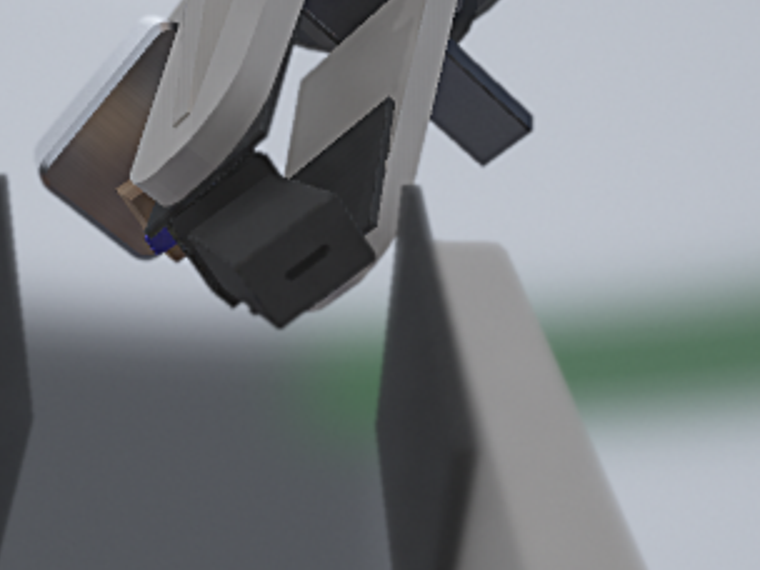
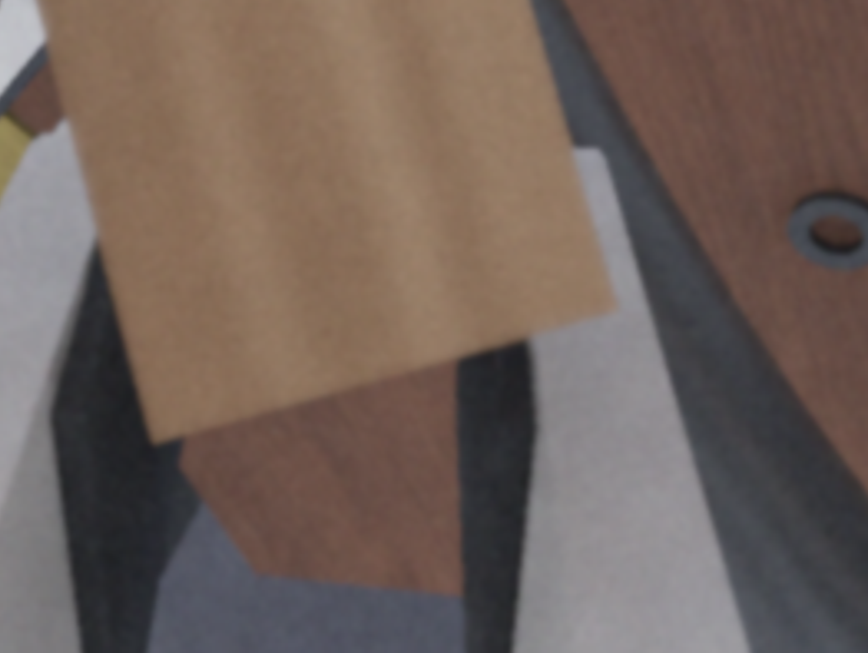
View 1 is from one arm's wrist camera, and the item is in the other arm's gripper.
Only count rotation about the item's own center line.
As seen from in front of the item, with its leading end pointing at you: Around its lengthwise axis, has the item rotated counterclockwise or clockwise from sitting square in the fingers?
clockwise
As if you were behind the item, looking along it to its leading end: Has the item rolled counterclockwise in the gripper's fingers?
yes
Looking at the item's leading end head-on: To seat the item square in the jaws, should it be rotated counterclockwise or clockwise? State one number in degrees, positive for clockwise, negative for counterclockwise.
-17
